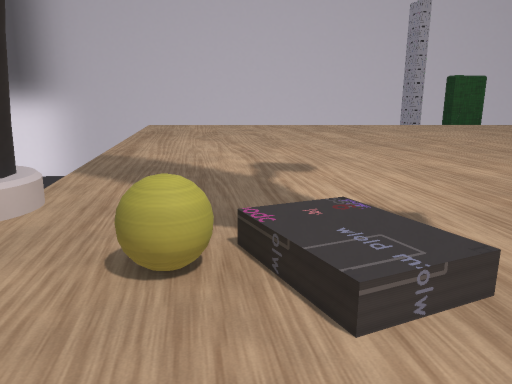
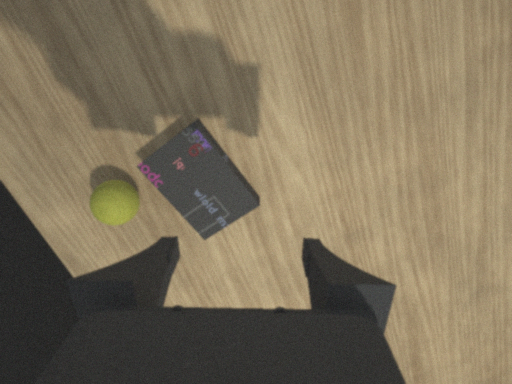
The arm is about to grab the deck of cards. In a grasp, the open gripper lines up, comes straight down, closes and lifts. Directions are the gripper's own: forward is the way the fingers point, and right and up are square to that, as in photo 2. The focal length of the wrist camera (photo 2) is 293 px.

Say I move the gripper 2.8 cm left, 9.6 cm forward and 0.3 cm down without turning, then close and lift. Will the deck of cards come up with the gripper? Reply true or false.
false

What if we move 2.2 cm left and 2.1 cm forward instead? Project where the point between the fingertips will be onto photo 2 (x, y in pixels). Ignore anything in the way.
[204, 226]

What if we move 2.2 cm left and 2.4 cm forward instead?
[205, 222]

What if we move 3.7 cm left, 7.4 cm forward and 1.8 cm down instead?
[199, 211]

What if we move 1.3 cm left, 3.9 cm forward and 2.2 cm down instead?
[226, 240]
